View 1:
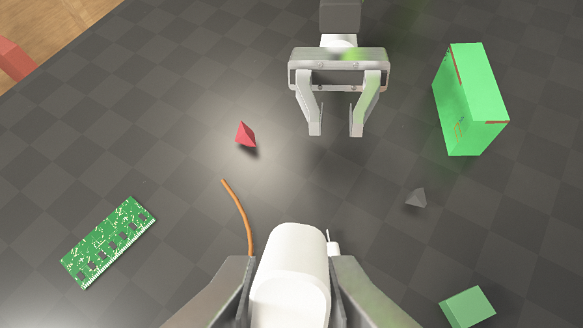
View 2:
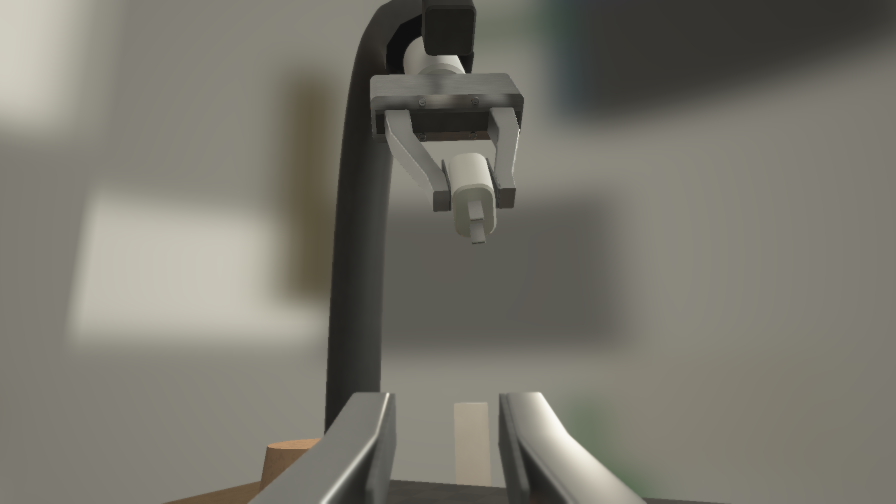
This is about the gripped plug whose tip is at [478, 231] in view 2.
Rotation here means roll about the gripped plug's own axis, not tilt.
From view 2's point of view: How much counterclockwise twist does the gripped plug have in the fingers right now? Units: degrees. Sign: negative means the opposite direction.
7.1

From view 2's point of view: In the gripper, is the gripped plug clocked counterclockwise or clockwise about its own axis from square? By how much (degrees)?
7.1° counterclockwise
